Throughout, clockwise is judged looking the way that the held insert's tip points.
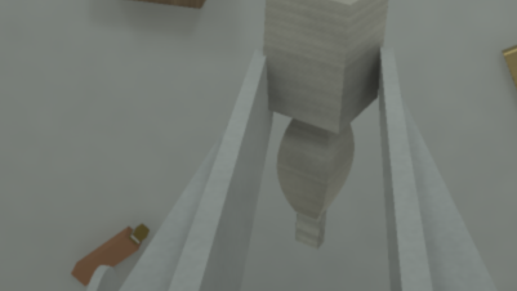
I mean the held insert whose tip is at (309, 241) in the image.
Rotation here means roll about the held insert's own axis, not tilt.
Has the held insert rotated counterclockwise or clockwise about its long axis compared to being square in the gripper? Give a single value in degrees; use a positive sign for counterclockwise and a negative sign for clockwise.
-27.1

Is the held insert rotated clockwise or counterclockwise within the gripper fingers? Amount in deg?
Clockwise, 27.1 degrees
